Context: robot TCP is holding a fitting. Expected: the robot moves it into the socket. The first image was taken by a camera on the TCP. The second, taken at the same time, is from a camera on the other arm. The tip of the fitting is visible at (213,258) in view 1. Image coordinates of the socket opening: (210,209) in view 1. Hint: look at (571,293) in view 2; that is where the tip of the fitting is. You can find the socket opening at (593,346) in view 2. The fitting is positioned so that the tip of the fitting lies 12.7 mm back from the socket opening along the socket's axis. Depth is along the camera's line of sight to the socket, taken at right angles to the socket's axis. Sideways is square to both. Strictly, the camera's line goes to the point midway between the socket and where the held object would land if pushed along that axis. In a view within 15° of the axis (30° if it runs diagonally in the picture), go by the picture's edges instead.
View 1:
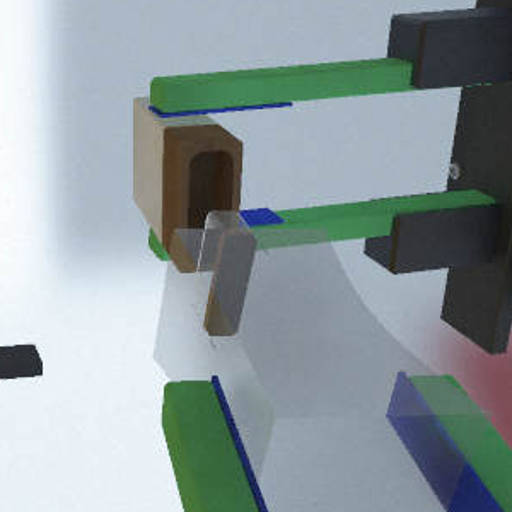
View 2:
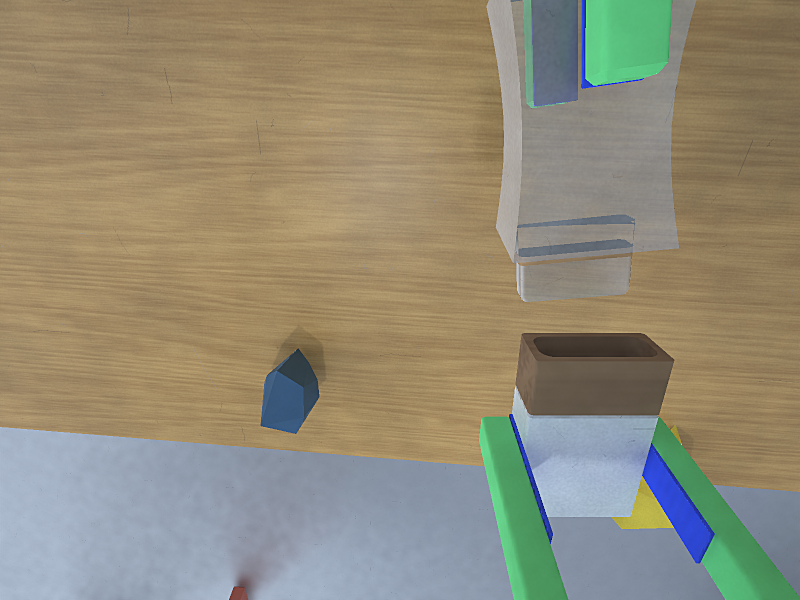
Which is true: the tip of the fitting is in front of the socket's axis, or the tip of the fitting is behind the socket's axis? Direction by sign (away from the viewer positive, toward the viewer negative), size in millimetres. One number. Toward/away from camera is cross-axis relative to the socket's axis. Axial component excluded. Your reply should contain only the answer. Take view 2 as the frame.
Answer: +0.1
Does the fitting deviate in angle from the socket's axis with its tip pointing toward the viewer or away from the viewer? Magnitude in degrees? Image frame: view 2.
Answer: 3.1° away
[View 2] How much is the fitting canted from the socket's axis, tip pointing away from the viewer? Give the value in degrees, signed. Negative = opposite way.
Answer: +3.1
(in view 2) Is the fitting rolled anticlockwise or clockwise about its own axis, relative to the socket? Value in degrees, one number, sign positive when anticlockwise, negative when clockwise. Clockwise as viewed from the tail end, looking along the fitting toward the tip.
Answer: -5.1
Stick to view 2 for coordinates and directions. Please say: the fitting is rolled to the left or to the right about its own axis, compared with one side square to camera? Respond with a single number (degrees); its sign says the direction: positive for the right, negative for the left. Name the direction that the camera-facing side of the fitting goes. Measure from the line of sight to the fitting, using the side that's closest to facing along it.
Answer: +15.4
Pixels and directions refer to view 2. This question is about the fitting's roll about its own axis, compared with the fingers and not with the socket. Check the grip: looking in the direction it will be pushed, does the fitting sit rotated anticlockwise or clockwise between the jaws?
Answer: It sits rotated clockwise between the jaws.
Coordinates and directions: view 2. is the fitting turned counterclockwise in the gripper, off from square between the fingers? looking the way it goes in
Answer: no
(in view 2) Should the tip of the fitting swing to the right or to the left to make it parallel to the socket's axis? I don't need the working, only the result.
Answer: Left
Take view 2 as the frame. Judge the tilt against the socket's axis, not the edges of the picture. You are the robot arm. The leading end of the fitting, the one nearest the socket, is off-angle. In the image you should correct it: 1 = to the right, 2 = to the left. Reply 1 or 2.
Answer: 2
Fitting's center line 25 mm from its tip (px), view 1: (256,330)
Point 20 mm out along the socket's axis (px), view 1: (241,244)
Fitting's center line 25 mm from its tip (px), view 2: (574,185)
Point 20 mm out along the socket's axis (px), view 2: (609,267)
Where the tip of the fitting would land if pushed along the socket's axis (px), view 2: (563,340)
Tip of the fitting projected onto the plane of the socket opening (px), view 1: (196,235)
